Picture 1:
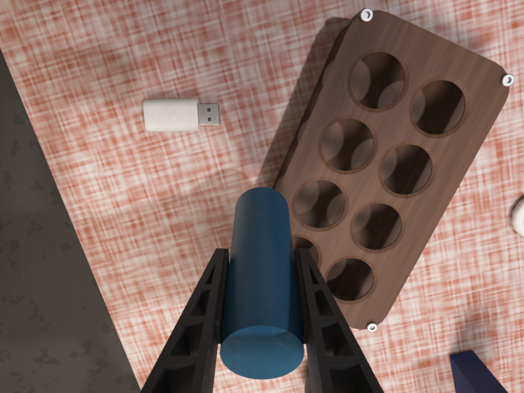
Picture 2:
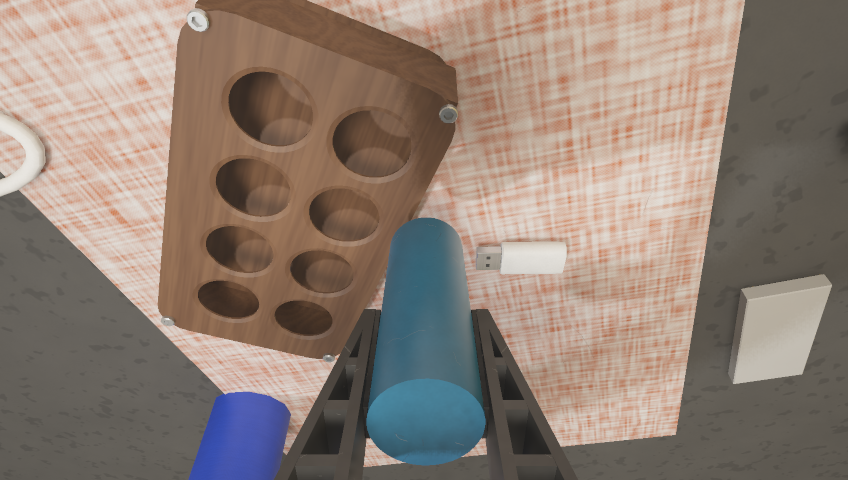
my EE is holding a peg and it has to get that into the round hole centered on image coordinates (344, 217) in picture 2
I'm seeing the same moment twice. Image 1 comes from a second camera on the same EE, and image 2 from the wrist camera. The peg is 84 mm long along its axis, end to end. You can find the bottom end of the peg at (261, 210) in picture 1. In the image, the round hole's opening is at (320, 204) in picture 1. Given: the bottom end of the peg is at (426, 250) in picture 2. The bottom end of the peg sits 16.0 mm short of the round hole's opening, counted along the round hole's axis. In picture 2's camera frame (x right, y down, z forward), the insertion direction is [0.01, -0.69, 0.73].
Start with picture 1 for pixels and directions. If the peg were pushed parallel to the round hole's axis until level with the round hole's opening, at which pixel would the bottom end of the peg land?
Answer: (261, 201)
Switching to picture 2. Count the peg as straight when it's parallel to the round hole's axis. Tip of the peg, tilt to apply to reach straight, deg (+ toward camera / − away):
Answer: 16°
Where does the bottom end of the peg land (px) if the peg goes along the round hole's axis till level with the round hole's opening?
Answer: (426, 222)
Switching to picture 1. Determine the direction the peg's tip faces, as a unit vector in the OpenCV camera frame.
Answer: [0.00, -0.52, 0.85]
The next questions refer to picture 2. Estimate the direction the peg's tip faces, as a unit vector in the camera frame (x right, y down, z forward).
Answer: [0.00, -0.45, 0.89]
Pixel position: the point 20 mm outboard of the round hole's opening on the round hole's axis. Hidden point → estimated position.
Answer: (337, 253)
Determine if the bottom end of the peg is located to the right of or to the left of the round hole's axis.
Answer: Right
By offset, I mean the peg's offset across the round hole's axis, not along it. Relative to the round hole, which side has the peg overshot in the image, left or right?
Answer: Right
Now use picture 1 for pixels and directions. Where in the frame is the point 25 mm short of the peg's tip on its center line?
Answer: (261, 240)
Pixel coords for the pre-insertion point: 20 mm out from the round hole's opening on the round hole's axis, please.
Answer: (326, 216)
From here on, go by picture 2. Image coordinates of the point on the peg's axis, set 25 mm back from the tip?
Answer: (426, 286)
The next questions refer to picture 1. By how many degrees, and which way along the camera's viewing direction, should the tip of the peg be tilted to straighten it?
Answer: 16° away from the camera
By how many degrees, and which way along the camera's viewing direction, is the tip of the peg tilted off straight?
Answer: 16° toward the camera
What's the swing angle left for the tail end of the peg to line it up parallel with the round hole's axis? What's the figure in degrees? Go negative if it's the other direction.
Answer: -5
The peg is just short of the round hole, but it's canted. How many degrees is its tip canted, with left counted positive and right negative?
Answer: -5°
